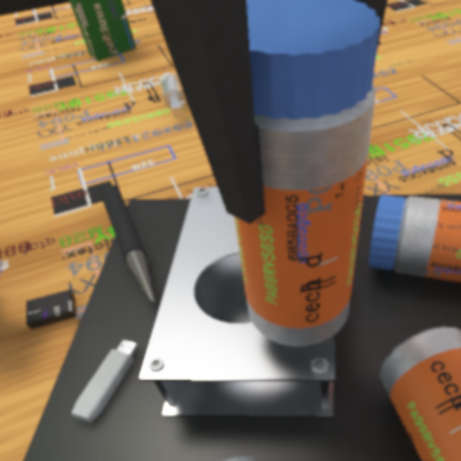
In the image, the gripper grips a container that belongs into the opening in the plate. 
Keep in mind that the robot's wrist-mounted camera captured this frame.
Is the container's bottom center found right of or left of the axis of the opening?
Right

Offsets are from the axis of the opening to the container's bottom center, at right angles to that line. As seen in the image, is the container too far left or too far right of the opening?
Too far right

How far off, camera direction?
27 mm too close to the camera.

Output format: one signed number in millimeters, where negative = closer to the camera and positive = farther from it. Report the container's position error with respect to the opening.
-27

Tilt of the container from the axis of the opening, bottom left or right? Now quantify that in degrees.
2.1° left

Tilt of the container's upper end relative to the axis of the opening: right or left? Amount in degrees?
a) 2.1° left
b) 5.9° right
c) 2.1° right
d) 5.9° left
c

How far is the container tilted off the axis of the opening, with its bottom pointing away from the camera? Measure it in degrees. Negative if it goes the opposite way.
-0.1

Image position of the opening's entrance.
[243, 285]

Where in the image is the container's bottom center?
[298, 309]

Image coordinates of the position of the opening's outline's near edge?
[247, 323]

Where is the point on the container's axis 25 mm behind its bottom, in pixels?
[298, 260]

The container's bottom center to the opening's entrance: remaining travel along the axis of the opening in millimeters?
11 mm

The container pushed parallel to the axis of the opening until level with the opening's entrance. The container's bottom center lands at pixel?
[299, 327]

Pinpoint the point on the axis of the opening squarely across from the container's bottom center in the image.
[239, 266]
